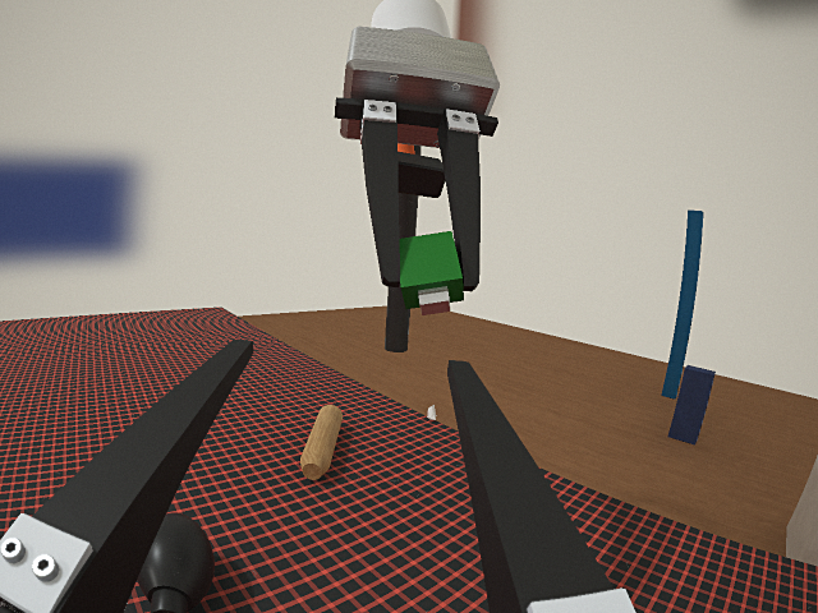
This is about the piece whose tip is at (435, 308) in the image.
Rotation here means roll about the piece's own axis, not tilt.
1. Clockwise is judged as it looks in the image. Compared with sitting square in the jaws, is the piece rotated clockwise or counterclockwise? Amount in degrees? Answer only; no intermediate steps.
18 degrees counterclockwise
